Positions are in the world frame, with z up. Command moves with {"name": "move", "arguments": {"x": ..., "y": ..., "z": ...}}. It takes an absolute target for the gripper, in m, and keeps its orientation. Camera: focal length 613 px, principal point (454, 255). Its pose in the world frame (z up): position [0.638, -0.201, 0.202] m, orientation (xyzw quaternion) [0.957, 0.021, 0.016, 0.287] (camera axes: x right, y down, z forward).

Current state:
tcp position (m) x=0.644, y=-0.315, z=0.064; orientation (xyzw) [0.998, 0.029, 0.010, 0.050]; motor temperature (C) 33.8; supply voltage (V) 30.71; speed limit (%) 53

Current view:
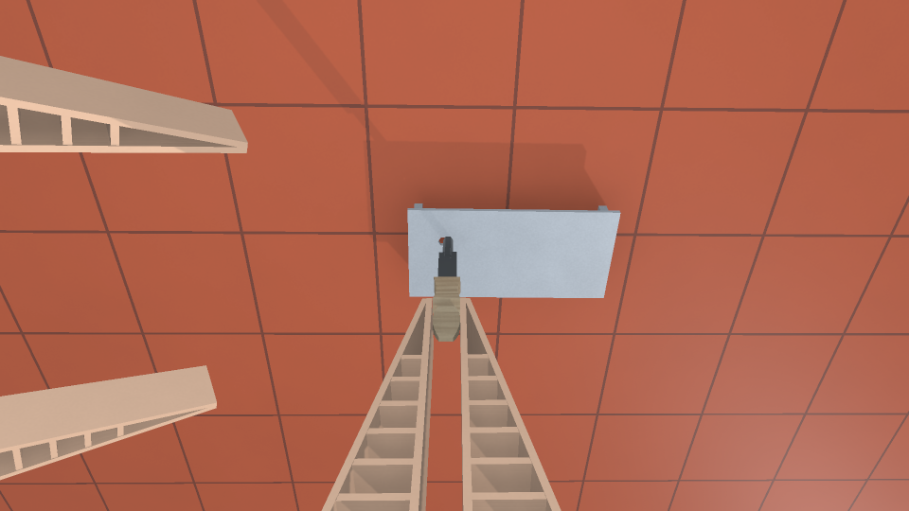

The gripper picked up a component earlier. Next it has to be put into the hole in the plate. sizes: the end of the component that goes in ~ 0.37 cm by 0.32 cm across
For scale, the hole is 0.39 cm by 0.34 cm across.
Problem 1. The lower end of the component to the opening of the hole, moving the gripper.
{"name": "move", "arguments": {"x": 0.642, "y": -0.316, "z": 0.064}}
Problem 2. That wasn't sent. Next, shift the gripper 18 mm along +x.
{"name": "move", "arguments": {"x": 0.662, "y": -0.315, "z": 0.064}}
